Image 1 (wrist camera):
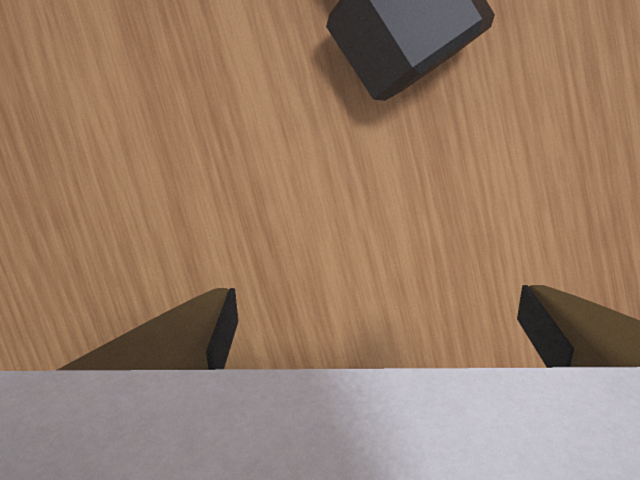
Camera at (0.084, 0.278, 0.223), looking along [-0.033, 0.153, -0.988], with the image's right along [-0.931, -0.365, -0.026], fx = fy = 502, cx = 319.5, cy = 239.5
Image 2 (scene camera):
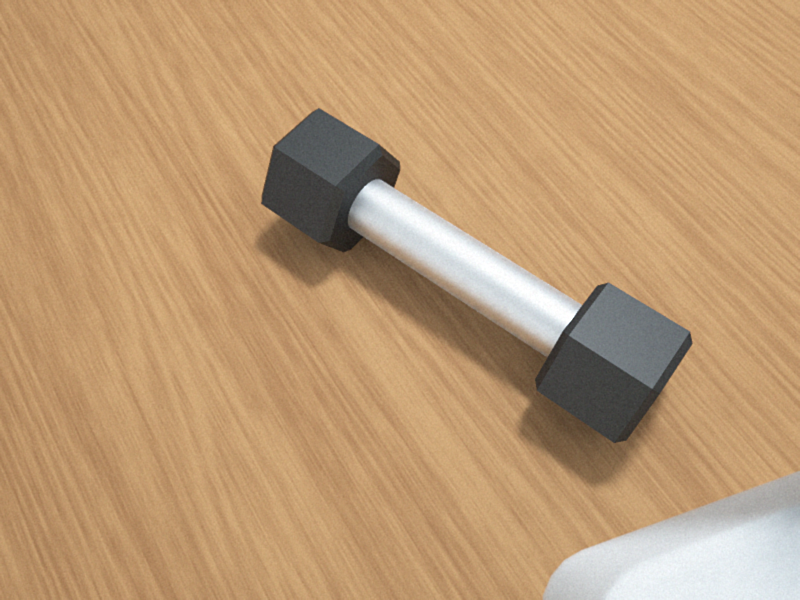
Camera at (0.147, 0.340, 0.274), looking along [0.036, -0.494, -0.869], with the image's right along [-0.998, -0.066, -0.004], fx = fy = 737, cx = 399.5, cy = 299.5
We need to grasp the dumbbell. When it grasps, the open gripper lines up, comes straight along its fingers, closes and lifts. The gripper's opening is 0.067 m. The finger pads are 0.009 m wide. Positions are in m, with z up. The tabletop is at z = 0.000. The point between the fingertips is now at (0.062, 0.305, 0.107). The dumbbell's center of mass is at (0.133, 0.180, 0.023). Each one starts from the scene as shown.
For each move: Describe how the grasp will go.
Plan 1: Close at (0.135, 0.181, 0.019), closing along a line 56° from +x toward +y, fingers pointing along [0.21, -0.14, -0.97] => It's held firmly, and lifts cleanly.
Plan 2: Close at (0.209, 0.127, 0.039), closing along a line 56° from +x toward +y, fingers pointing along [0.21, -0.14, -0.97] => It slips out as the fingers close.
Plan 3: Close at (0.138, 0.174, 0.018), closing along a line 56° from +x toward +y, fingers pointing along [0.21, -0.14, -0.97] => It's held firmly, and lifts cleanly.
